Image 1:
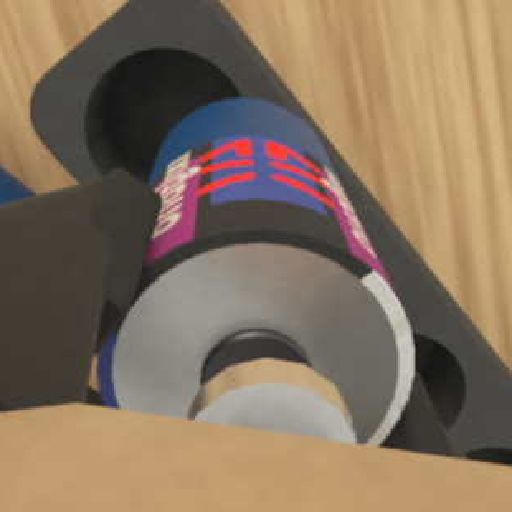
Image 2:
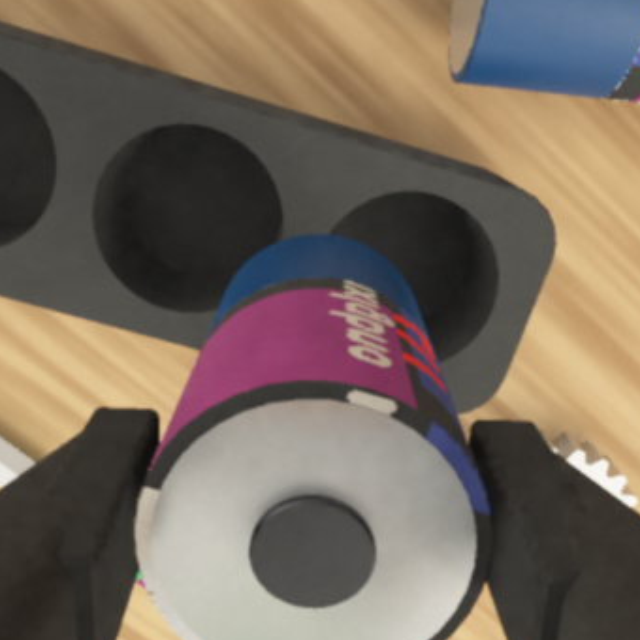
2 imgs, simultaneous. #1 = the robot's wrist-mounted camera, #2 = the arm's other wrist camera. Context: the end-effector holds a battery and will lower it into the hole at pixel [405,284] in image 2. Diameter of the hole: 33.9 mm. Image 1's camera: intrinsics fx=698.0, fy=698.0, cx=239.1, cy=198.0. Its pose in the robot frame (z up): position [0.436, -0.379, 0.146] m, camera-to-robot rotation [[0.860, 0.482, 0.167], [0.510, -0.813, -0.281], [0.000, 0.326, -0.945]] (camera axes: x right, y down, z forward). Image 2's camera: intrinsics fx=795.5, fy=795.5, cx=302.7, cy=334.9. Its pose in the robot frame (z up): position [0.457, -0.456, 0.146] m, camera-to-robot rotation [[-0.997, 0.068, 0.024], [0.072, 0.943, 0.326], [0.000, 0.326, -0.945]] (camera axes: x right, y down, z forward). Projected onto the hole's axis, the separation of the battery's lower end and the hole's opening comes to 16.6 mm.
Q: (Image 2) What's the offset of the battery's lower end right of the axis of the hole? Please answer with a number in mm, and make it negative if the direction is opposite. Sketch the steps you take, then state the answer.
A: Tip at (318, 332), hole at (405, 284)
Gap along the axis ≈ 16.6 mm
Pushed straight in, it lands at (316, 303)
Its miss has a component of 91.1 px left
Scale that way ≈ 5.49 px/mm
Offset = 91.1 / 5.49 = 16.6 mm
So: -16.6
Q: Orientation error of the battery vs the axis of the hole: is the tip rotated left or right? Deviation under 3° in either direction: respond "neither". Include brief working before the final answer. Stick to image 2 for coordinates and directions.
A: Tip at (318, 332)
50 mm back along its center line: (314, 487)
If it were straight, that would be at (326, 487)
The difference has a component of 12.2 px left
At about 9.53 px/mm, that's 12.2 / 9.53 = 1.3 mm
Its tail end leans asin(1.3 / 50) = 1° that way, so its tip points right
So: neither
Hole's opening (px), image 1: (166, 131)
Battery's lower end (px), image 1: (241, 185)
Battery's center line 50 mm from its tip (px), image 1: (252, 321)
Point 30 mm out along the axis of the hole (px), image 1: (148, 174)
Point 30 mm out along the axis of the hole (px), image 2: (430, 338)
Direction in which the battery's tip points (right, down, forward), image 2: [0.03, -0.33, 0.94]
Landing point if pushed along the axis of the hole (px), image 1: (241, 160)
